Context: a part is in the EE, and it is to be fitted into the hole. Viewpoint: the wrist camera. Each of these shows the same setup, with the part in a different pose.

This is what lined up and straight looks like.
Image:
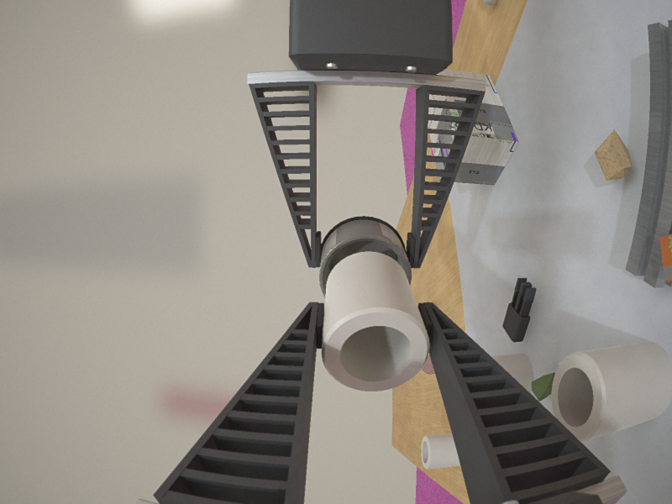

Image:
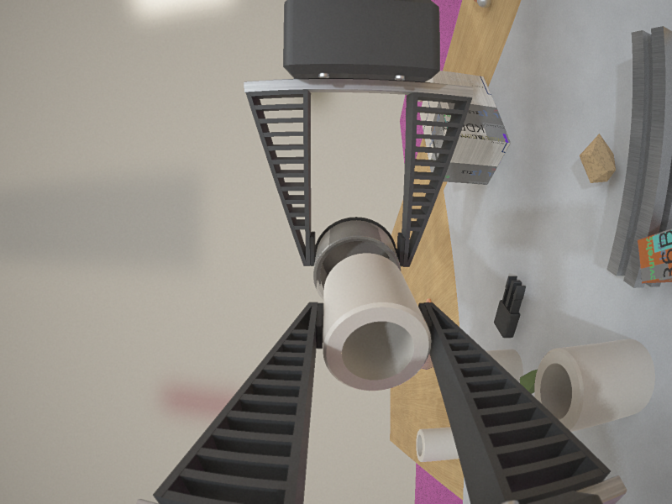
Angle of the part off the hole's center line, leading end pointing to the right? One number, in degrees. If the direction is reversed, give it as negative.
-2
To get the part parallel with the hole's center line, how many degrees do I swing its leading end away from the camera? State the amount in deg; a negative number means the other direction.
-3
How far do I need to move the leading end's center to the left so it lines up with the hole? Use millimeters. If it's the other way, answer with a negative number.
3

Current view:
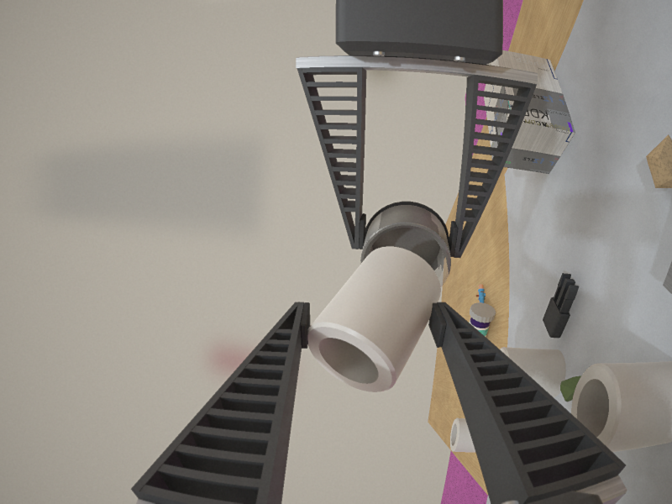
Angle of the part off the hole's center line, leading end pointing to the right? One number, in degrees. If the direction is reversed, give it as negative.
21
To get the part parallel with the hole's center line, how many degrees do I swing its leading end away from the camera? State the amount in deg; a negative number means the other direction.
10
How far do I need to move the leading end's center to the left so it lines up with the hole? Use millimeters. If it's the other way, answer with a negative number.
-2

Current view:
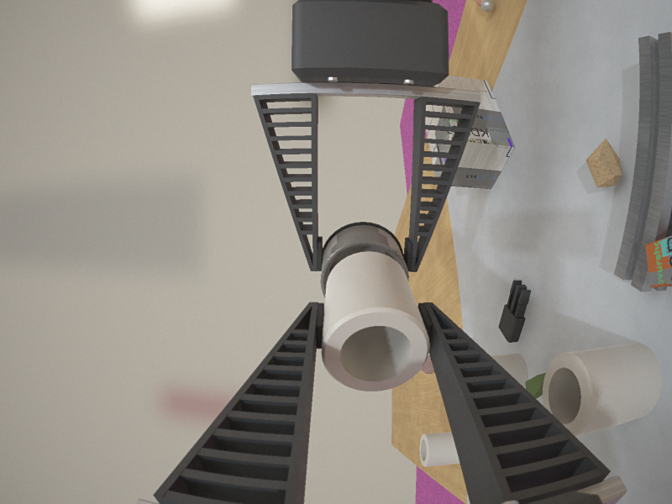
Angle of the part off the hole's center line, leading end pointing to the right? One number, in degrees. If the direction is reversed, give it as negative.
0
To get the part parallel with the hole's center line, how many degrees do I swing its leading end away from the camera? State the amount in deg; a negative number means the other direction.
0

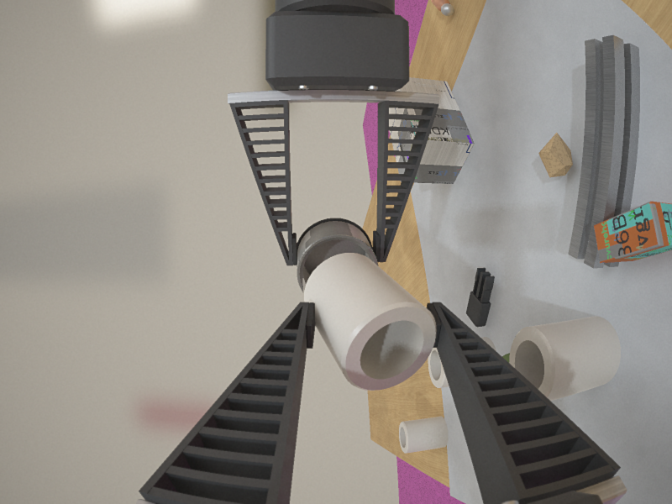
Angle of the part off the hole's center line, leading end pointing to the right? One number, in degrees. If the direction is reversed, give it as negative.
-14

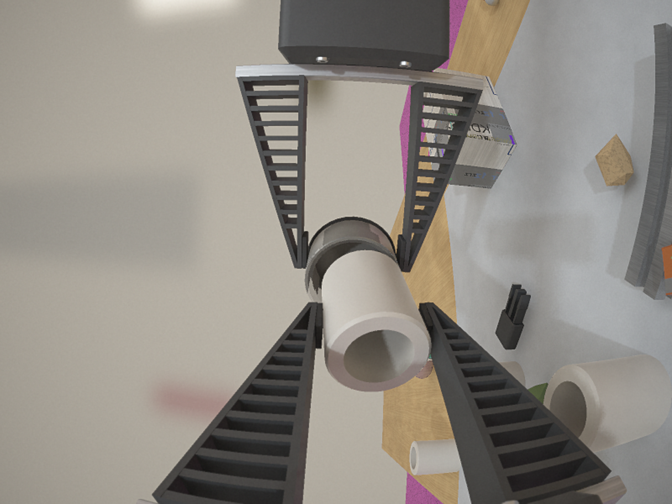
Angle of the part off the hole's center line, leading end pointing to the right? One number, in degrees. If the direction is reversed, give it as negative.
-3
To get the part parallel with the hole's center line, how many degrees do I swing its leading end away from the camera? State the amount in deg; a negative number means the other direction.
3
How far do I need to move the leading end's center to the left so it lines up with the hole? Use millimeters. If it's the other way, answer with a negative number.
4

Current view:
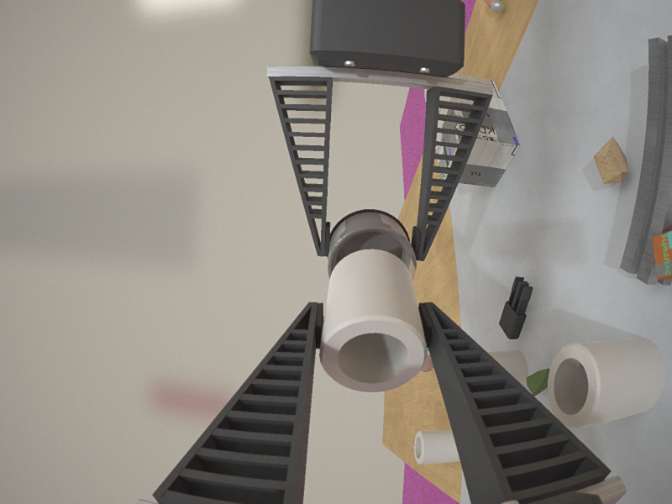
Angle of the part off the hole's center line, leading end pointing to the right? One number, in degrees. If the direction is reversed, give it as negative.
4
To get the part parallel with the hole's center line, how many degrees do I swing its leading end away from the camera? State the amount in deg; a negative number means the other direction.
4
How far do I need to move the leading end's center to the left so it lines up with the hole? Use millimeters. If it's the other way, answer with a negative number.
-2

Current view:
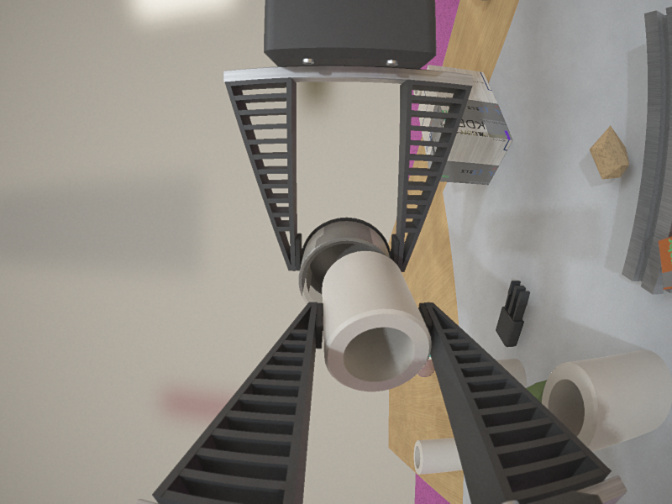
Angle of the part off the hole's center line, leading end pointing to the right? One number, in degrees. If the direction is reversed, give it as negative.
-3
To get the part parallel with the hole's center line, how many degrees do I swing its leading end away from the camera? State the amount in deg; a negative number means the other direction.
1
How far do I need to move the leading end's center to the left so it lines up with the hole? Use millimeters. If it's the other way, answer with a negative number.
8
